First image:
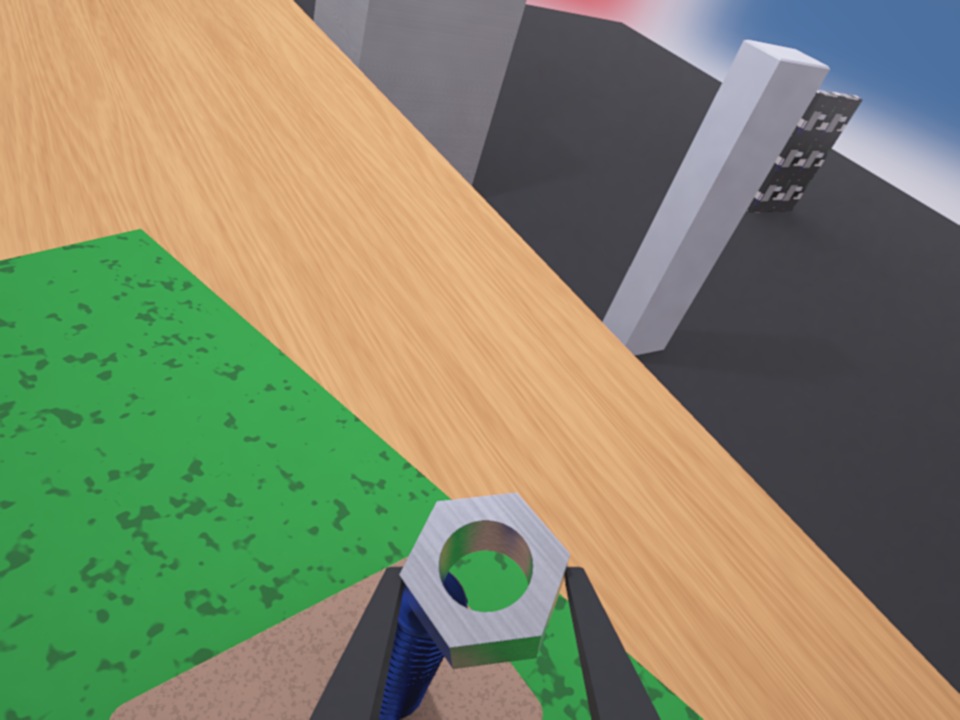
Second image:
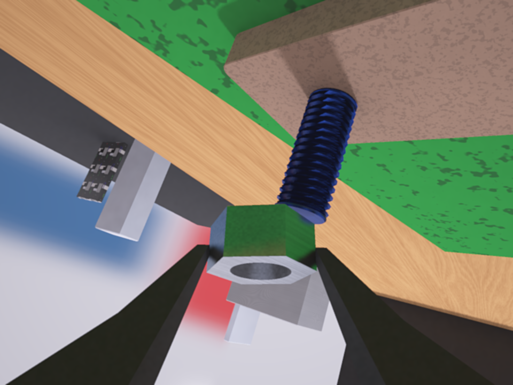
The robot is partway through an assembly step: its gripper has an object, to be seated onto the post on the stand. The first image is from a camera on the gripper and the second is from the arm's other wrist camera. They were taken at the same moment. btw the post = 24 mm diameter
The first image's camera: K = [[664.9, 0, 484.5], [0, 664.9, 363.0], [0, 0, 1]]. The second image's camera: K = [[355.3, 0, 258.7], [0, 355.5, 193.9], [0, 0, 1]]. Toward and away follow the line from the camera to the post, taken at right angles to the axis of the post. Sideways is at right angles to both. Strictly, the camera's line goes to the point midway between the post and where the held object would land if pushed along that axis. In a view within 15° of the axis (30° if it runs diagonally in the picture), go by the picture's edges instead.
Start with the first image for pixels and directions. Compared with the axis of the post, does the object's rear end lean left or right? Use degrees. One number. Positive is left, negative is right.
+10
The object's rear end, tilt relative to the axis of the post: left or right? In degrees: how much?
left, 10°
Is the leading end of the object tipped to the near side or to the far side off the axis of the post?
far side
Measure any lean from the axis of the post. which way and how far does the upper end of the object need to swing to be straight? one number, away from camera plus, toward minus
+17°
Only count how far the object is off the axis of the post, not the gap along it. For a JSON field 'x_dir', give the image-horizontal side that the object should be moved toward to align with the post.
left
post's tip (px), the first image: (429, 597)
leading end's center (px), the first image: (485, 592)
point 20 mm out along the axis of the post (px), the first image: (446, 558)
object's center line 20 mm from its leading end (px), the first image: (485, 564)
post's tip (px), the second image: (299, 215)
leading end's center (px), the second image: (261, 224)
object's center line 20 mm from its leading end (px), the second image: (260, 270)
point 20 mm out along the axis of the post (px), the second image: (286, 259)
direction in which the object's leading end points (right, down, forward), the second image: [0.03, -0.88, 0.47]
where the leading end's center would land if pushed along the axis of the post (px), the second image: (268, 204)
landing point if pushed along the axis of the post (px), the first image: (476, 608)
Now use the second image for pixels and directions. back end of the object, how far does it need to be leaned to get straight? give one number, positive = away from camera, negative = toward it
+12°
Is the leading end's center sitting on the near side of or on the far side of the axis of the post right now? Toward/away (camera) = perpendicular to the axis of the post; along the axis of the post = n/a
near side
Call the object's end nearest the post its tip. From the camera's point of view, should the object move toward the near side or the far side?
Toward the far side.
